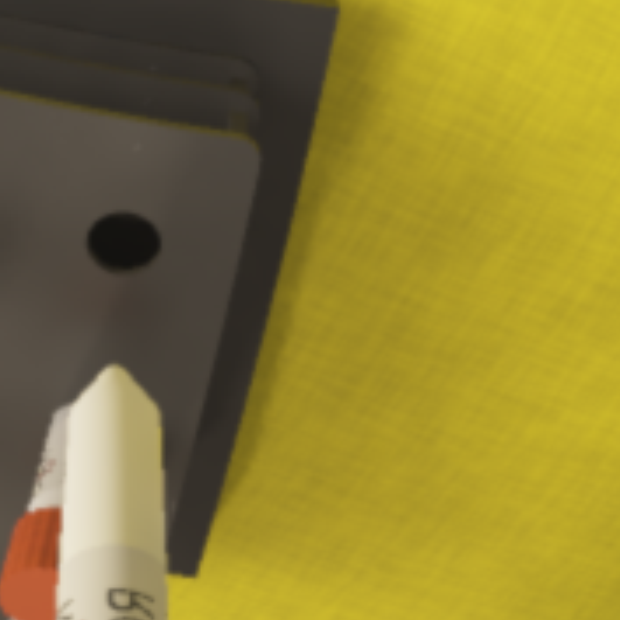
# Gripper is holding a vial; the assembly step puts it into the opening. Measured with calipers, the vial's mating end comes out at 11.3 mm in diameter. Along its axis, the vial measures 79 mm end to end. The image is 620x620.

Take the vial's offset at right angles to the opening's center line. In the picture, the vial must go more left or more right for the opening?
More left
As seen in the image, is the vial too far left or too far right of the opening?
Too far right
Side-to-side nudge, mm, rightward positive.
-2 mm
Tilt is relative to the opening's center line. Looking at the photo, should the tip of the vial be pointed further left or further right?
It should be pointed further right.
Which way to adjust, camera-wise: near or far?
Near.
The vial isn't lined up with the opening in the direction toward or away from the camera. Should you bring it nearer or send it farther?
Nearer
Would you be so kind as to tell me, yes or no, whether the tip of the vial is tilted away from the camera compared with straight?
No
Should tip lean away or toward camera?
away
